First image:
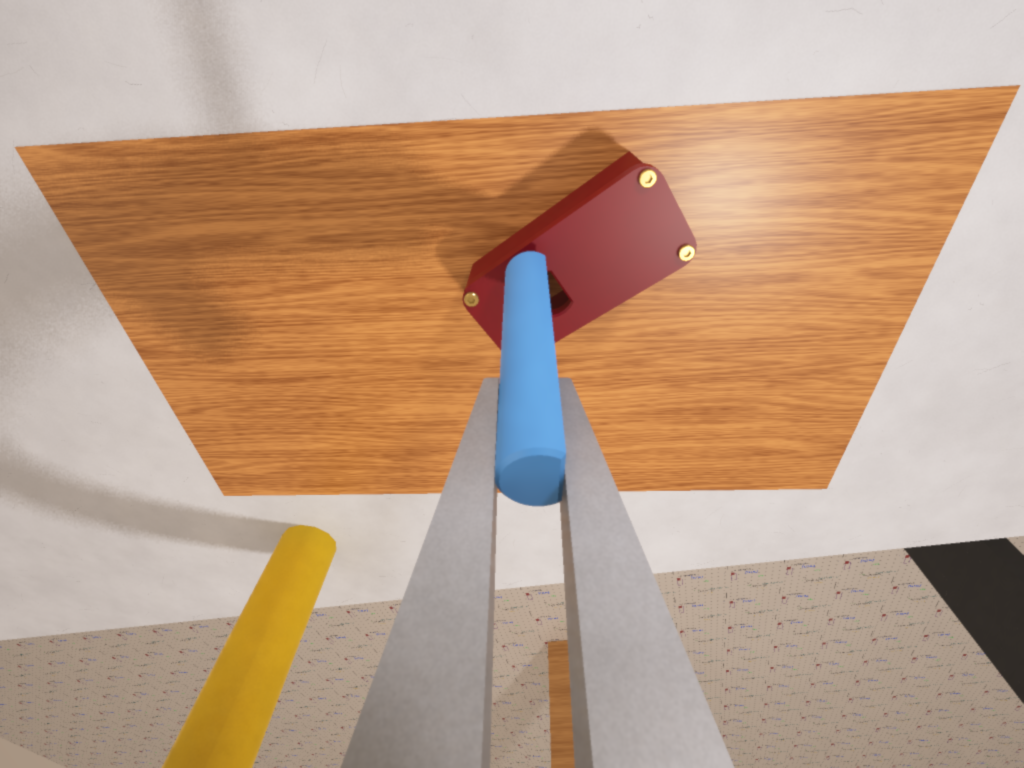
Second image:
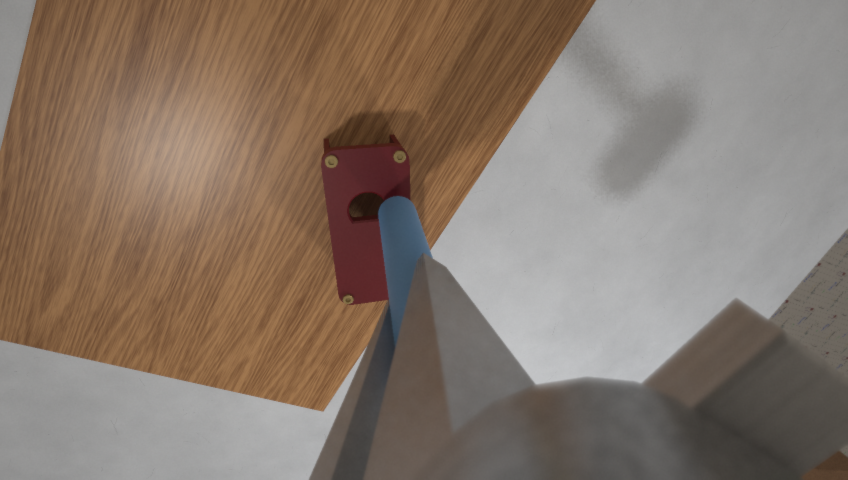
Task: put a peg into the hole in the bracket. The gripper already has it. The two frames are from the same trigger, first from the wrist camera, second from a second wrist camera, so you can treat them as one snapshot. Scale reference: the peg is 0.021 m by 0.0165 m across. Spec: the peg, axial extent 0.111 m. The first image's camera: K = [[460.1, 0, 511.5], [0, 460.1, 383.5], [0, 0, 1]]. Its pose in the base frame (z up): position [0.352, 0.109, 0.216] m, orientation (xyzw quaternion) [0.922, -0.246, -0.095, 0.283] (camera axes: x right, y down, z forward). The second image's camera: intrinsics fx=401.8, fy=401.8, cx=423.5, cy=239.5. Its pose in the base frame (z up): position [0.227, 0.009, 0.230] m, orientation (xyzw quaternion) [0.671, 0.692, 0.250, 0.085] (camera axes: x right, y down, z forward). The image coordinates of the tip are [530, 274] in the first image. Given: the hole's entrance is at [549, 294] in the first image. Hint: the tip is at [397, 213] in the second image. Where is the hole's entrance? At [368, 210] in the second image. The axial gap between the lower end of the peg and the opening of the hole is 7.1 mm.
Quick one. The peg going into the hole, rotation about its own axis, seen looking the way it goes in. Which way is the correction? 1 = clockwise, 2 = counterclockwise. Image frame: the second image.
2
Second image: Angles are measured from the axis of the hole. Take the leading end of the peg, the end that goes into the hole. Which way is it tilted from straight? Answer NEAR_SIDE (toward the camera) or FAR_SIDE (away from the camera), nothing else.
FAR_SIDE
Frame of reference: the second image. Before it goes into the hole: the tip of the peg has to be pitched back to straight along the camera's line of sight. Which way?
Toward the lens
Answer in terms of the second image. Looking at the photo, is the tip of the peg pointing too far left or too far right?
It's pointing too far right.
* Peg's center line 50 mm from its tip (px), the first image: [532, 338]
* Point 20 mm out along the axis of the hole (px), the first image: [551, 314]
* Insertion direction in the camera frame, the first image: [0.04, -0.57, 0.82]
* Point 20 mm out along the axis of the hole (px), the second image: [371, 226]
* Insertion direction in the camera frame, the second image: [-0.22, -0.46, 0.86]
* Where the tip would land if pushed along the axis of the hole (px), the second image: [395, 208]
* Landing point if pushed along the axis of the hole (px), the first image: [530, 268]
